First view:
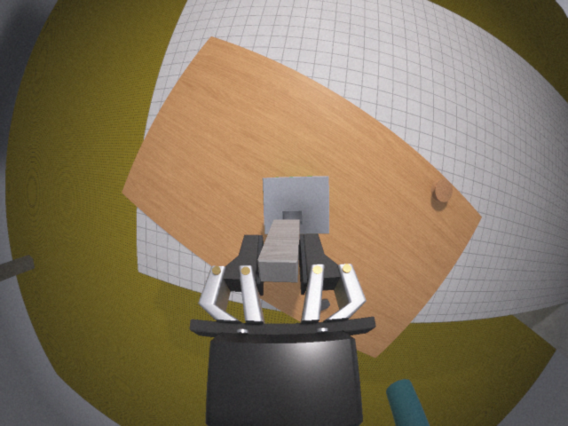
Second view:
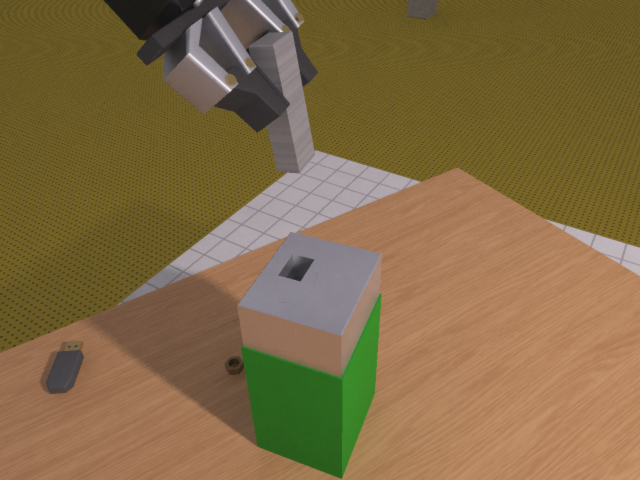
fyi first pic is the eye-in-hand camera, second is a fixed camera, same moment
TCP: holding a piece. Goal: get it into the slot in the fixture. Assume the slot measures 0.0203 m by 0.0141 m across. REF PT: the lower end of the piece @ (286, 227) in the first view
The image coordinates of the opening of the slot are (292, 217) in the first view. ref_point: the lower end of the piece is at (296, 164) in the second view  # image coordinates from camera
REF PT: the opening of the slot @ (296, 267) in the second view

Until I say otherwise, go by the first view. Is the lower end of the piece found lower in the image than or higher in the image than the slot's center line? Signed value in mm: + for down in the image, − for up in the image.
-3.6
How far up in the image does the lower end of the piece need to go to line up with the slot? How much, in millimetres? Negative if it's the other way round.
-3.6
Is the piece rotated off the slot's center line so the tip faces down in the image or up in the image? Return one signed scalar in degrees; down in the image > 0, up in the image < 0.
-8
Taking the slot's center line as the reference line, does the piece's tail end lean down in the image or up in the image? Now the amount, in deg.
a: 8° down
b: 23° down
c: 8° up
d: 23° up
a
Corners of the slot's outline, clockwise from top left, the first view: (282, 211), (301, 210), (302, 224), (282, 224)
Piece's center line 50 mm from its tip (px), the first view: (280, 260)
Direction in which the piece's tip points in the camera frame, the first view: [0.08, -0.28, 0.96]
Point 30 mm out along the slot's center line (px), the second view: (294, 226)
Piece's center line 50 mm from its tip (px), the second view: (276, 66)
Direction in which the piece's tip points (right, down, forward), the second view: [0.15, 0.81, 0.56]
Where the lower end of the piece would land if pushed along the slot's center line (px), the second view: (302, 268)
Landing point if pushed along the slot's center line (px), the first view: (292, 214)
